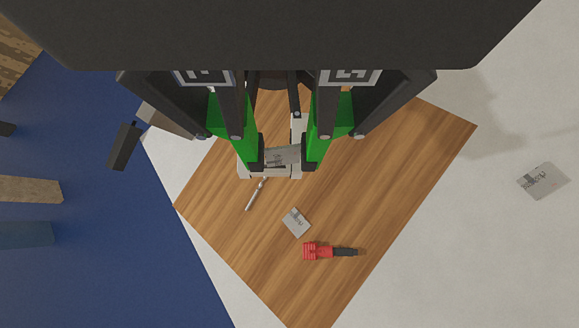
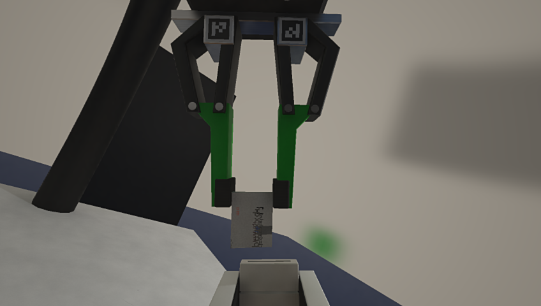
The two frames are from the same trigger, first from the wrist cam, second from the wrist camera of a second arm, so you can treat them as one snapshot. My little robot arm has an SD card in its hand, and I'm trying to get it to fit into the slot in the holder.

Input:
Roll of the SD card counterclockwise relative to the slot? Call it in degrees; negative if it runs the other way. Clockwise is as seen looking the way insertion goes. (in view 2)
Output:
8
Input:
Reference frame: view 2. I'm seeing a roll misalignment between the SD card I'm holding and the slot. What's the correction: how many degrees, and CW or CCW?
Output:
8° CW
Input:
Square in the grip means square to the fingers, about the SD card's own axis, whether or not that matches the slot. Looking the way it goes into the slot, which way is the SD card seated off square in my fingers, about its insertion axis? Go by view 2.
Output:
Counterclockwise
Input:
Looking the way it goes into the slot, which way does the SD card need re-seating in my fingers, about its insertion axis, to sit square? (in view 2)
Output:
Clockwise
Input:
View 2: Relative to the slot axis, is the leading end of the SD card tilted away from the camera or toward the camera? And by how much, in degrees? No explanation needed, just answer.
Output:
10° away
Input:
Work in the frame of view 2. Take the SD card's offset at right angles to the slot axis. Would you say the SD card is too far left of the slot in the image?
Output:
Yes
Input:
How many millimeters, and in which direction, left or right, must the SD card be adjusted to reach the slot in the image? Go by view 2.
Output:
10 mm, right
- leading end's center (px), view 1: [283, 163]
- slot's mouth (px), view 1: [269, 166]
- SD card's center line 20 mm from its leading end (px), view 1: [282, 154]
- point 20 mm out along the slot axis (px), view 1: [268, 162]
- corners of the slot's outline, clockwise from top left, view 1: [253, 164], [285, 164], [285, 168], [253, 168]
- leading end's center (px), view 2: [251, 247]
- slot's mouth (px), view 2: [269, 261]
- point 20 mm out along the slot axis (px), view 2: [268, 225]
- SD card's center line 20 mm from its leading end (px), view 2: [252, 212]
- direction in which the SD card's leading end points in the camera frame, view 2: [-0.02, 1.00, -0.05]
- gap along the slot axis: 8 mm
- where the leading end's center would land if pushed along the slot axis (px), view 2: [251, 261]
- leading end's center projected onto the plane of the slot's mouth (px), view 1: [283, 165]
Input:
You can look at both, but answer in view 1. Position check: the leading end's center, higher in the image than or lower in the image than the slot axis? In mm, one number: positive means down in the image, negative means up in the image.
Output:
-1
